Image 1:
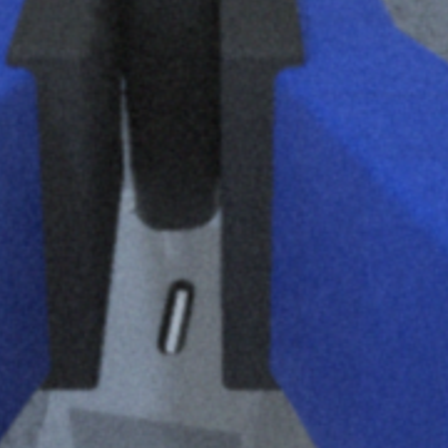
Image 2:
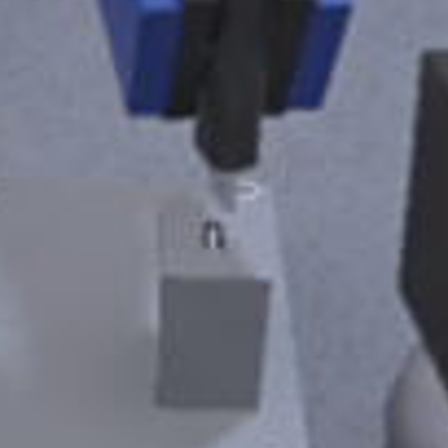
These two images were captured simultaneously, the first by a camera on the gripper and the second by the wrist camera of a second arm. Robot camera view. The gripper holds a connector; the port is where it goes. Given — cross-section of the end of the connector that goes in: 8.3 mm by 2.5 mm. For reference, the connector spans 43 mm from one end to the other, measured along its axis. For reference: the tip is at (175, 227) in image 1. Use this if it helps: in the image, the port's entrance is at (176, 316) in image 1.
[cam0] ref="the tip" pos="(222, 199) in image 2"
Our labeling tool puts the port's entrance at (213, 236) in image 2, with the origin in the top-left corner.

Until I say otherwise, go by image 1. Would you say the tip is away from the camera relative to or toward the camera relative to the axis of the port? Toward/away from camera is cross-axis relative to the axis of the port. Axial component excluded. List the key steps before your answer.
Image 1: tip at (175, 227), port at (176, 316)
Image 2: tip at (222, 199), port at (213, 236)
Let g be the gap along the axis, d the offset away from image 1's camera, and s the offset to the right in image 1
s ≈ 0.2 mm
In image 1 it looks 8.2 mm out along the axis: 0.52 g + 0.86 d = 8.2
In image 2 it looks 5.3 mm out along the axis: 0.85 g - 0.5 d - 0.14 s = 5.3
Solving: g = 8.8 mm, d = 4.2 mm
Answer: Away
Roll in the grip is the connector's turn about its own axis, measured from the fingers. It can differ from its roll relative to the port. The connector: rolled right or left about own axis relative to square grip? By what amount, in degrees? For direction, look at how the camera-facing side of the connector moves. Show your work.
Across its tip, its midline runs from (162, 229) to (188, 226)
Square in the fingers, that would run from (162, 227) to (189, 227)
So it's rolled about 8° right
Answer: 8 degrees right
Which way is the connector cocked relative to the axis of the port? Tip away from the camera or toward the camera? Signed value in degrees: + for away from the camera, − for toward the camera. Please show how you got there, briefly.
Tip at (175, 227)
30 mm back along its center line: (167, 12)
If it were straight, that would be at (169, 8)
The difference has a component of 4.1 px toward the camera
At about 9.38 px/mm, that's 4.1 / 9.38 = 0.4 mm
Its tail end leans asin(0.4 / 30) = 1° that way, so its tip points away from the camera
Answer: 1
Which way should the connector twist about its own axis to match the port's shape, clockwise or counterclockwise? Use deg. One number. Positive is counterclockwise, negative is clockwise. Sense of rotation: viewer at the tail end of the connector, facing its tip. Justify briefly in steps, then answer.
Across its tip, its midline runs from (162, 229) to (188, 226)
Matched to the port, that would run from (162, 225) to (188, 229)
So it's rolled about 17° counterclockwise
Answer: -17
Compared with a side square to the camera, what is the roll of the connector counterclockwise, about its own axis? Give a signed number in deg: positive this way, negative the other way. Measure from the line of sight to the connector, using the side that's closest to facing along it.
5
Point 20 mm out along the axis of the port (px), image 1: (172, 193)
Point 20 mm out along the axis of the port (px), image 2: (221, 115)
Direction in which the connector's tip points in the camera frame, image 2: [0.00, 0.88, 0.47]
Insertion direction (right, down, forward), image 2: [0.00, 0.88, 0.48]
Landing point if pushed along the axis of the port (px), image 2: (219, 251)
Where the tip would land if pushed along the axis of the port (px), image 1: (177, 279)
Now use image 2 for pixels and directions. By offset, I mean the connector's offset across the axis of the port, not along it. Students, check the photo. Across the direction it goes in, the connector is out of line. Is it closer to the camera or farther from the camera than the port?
Closer
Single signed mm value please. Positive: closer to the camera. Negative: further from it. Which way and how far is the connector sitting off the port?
4.1
